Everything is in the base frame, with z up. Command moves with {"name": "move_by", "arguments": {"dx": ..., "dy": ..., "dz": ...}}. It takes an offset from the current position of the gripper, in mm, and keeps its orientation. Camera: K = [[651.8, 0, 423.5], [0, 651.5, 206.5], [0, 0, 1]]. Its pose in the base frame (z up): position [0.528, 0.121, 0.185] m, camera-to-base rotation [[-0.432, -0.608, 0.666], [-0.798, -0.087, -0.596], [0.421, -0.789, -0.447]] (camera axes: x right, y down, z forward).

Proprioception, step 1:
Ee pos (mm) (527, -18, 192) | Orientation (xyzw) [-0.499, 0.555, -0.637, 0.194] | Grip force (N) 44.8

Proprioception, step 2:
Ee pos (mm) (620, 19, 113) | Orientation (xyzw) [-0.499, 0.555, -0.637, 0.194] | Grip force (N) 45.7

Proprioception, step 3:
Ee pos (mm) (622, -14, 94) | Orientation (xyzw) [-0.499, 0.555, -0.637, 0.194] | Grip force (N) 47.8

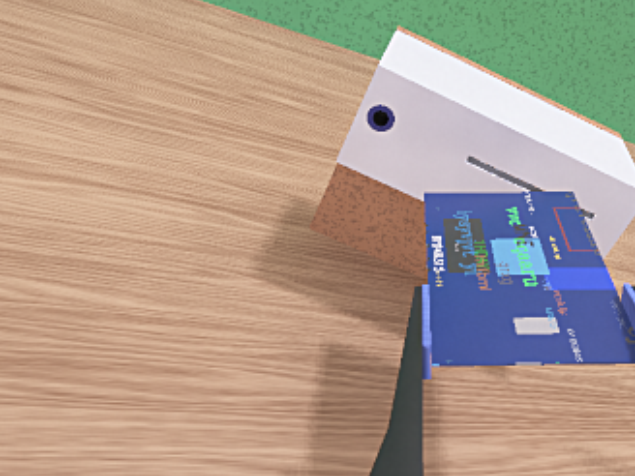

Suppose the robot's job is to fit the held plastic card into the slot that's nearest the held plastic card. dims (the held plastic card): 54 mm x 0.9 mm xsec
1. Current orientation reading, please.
[-0.499, 0.555, -0.637, 0.194]

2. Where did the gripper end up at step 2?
(620, 19, 113)
